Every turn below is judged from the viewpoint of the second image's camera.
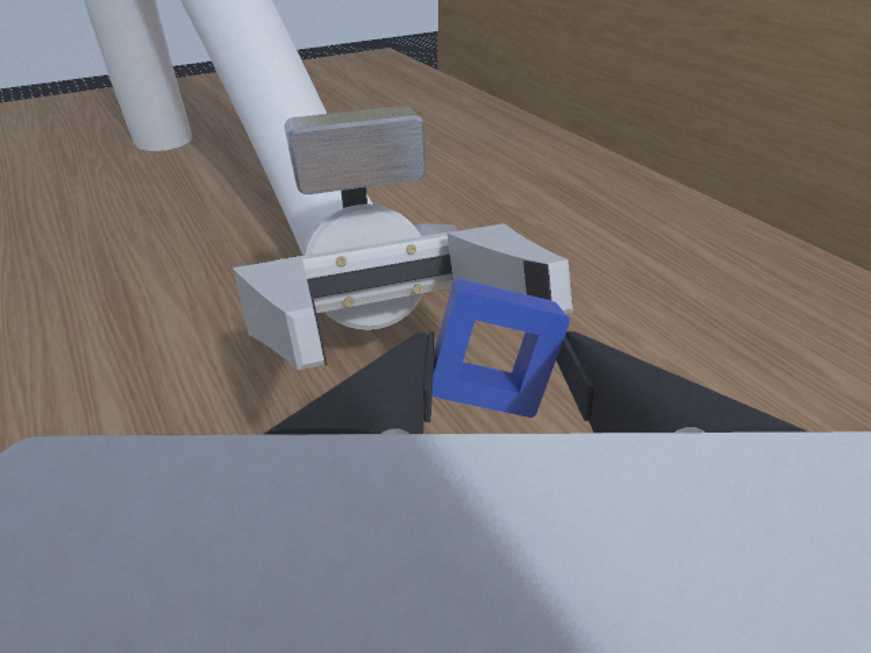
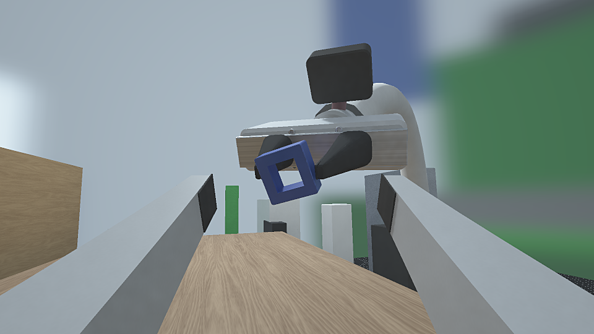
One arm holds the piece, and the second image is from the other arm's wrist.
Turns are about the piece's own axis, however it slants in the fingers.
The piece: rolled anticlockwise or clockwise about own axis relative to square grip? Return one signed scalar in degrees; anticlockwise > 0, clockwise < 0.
15
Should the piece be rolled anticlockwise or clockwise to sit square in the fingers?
clockwise
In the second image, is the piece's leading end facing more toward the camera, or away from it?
toward
